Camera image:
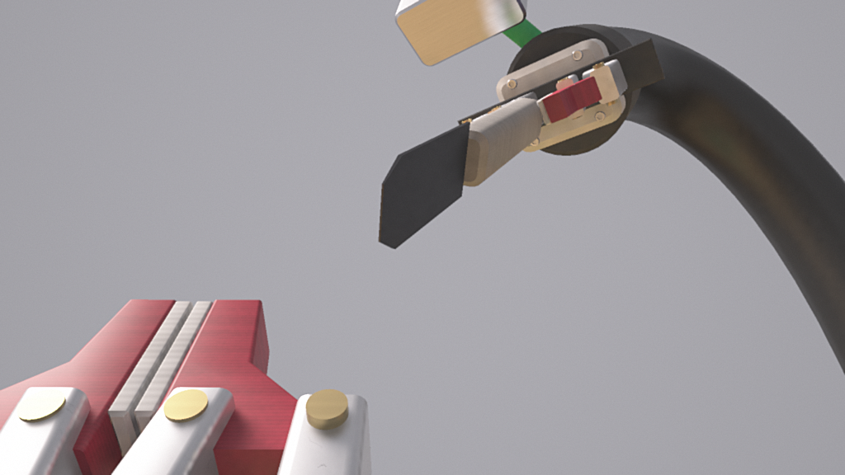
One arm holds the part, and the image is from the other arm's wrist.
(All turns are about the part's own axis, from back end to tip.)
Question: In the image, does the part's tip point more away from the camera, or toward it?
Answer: Toward
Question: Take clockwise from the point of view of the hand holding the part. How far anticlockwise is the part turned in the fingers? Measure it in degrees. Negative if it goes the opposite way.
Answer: +30
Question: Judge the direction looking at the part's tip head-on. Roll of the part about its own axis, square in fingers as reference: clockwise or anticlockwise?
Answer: Clockwise
